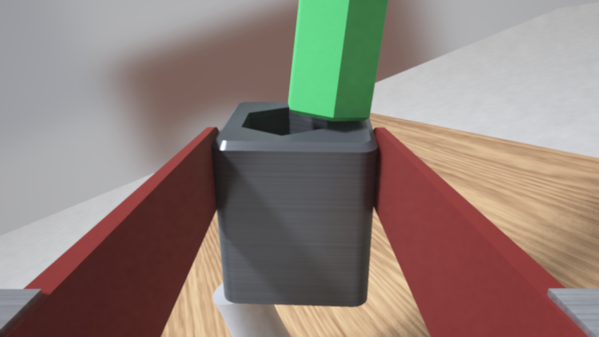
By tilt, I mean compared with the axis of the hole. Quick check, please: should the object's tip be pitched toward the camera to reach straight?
No
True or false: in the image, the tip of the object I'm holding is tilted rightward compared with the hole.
False
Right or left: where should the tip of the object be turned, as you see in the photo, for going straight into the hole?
right
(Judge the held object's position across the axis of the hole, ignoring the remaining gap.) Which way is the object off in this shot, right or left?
It's off to the right.
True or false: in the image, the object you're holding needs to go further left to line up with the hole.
True
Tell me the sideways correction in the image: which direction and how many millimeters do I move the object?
Left, 12.5 mm
